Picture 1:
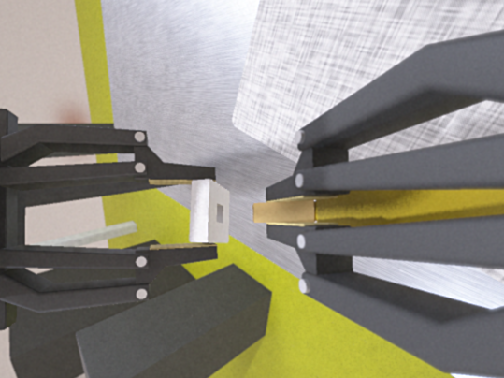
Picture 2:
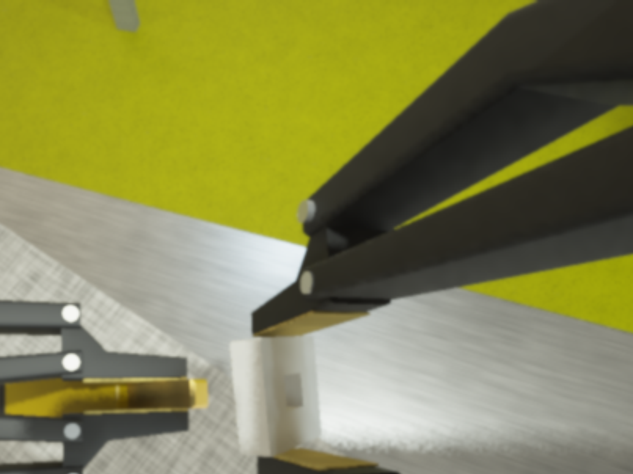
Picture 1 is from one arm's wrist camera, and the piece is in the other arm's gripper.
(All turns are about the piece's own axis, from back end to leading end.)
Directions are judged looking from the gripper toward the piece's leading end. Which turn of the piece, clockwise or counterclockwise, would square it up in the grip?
clockwise
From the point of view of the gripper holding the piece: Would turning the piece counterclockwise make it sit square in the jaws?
no
